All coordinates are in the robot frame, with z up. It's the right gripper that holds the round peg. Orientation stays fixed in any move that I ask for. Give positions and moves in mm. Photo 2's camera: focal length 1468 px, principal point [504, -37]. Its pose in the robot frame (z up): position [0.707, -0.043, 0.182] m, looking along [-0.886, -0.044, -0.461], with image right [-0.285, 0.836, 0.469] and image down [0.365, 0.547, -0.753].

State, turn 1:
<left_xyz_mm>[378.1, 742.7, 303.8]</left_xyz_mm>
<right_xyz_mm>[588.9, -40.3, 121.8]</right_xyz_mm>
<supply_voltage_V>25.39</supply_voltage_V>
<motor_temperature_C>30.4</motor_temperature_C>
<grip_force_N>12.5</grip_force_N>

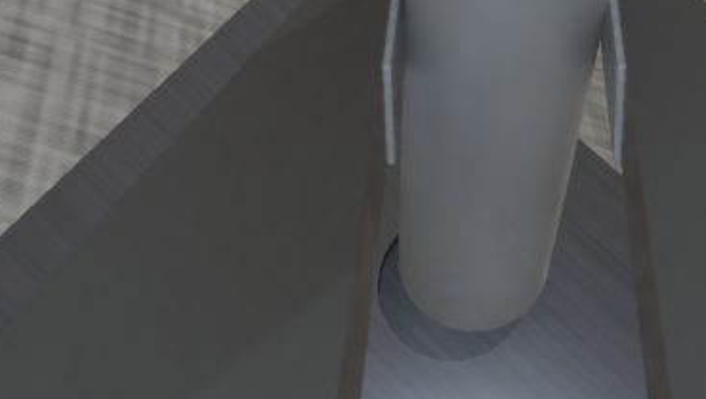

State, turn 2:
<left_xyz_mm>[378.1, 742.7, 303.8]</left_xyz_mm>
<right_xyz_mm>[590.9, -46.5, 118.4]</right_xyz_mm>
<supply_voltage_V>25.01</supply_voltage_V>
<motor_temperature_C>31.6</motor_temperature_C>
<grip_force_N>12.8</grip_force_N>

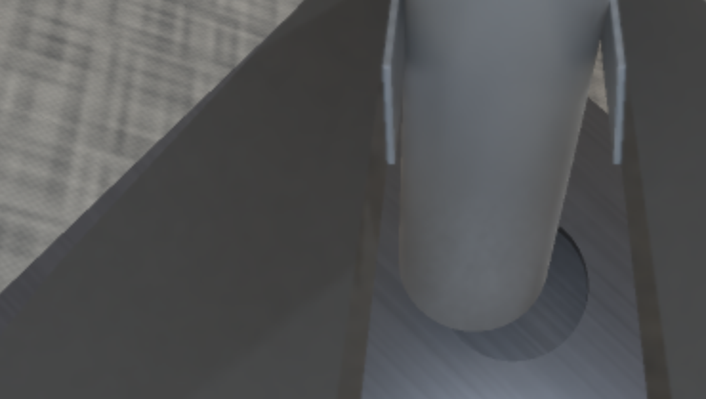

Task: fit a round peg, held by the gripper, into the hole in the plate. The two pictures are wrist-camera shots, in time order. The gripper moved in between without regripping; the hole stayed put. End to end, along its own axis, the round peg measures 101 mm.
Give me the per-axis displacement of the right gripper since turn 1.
[2.0, -6.2, -3.4]
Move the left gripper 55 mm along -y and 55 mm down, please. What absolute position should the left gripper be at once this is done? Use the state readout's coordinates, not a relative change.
[378.1, 687.7, 248.8]
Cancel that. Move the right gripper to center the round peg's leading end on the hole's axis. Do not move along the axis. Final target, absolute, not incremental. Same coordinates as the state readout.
[590.4, -41.9, 120.0]
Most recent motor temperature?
31.6 C
